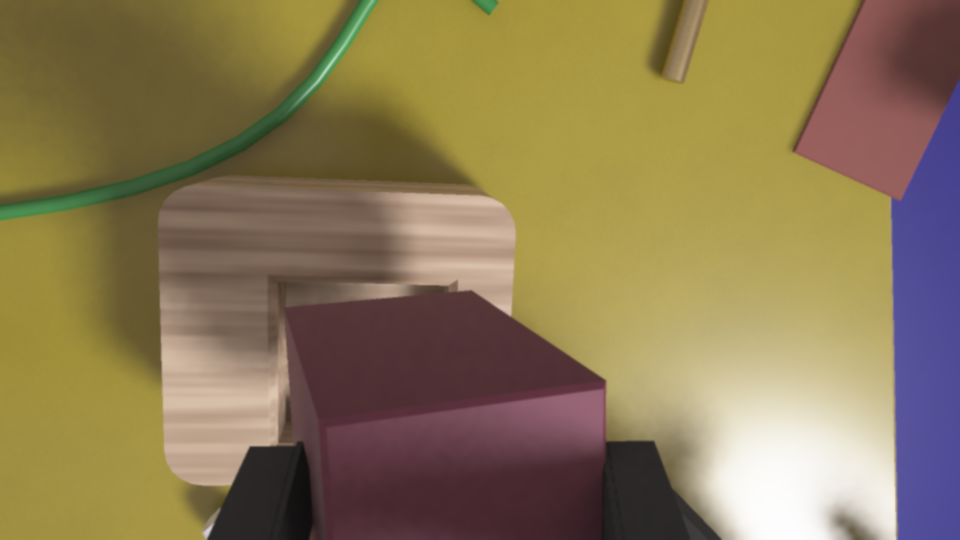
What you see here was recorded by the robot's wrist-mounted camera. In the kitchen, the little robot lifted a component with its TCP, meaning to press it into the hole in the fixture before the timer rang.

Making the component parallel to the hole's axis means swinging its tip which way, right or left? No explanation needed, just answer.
Right
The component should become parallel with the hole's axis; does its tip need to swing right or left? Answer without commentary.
Right
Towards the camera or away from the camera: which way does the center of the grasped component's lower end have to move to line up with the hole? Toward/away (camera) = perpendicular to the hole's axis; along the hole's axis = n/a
Away
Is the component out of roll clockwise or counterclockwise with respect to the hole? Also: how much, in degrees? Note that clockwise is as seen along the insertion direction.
Counterclockwise, 4°
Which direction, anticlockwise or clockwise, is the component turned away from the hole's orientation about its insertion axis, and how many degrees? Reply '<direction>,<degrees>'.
anticlockwise,4
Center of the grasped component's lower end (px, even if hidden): [384, 387]
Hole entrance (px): [362, 367]
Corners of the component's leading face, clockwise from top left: [287, 310], [466, 293], [470, 456], [300, 483]
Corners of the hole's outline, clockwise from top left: [276, 283], [449, 287], [442, 446], [276, 446]
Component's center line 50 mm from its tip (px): [449, 495]
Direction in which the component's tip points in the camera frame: [-0.31, -0.17, 0.93]
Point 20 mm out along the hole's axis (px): [358, 396]
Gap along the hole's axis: 21.8 mm
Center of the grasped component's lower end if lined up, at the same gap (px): [358, 399]
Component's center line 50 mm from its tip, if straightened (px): [381, 502]
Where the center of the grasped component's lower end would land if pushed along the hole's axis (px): [385, 356]
